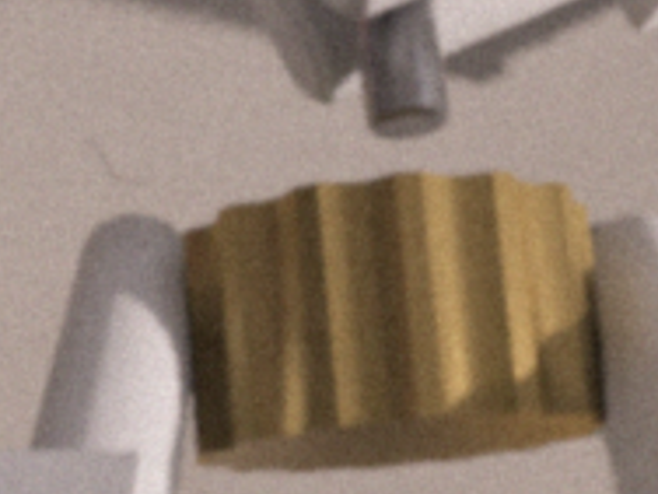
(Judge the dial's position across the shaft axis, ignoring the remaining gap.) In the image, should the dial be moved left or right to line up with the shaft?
Right
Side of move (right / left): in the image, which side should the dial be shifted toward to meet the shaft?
Right
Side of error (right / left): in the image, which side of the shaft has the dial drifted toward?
Left
